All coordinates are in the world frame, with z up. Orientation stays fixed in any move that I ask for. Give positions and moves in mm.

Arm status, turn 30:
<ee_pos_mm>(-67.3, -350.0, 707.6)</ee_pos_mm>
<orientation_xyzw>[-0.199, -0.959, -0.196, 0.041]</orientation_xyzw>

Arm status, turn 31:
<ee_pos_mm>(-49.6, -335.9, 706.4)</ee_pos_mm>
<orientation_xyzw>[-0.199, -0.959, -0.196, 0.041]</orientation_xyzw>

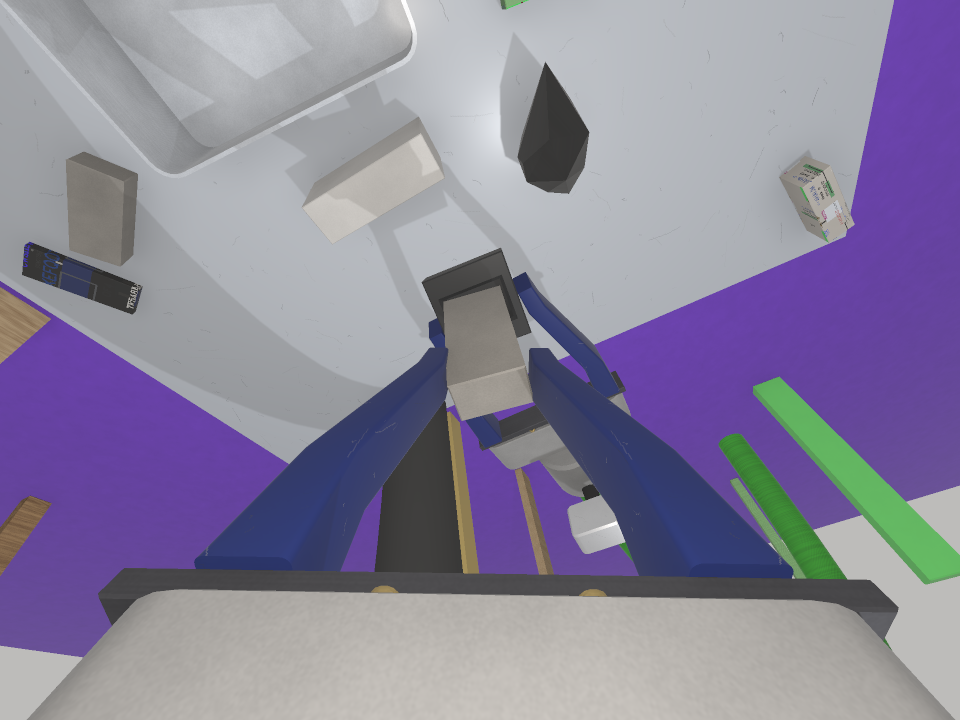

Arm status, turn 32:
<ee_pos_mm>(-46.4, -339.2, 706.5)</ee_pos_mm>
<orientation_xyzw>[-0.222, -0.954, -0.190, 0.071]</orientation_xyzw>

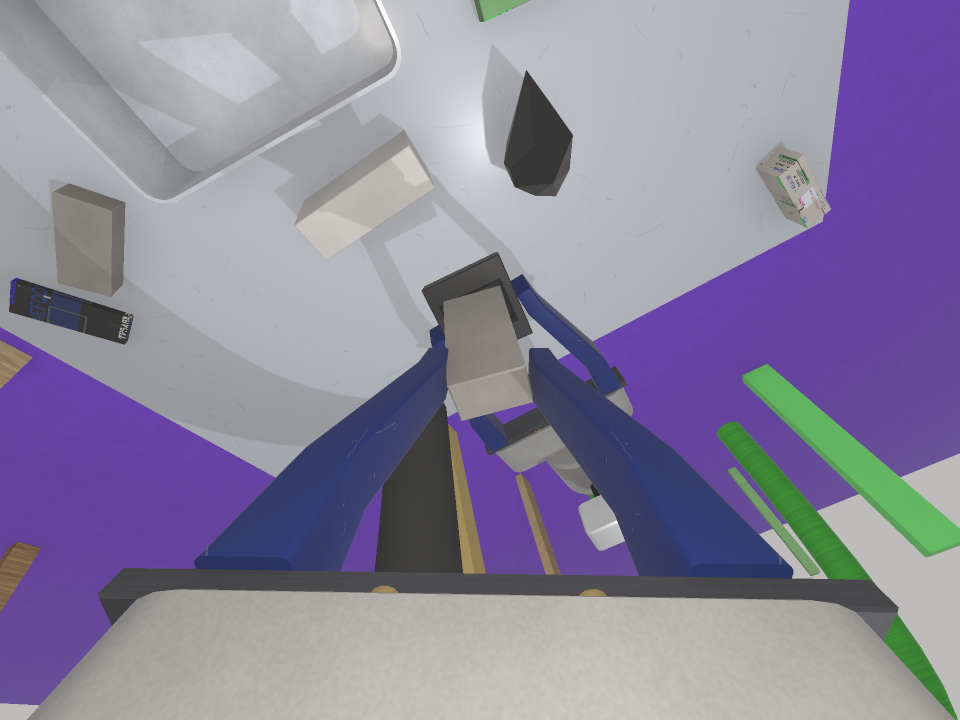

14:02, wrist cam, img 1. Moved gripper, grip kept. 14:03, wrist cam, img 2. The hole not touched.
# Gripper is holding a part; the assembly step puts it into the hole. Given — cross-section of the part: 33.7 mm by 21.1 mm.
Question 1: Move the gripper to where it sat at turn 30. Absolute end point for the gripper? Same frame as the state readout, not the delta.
(-67.3, -350.0, 707.6)

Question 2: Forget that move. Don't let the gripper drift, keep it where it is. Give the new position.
(-46.4, -339.2, 706.5)
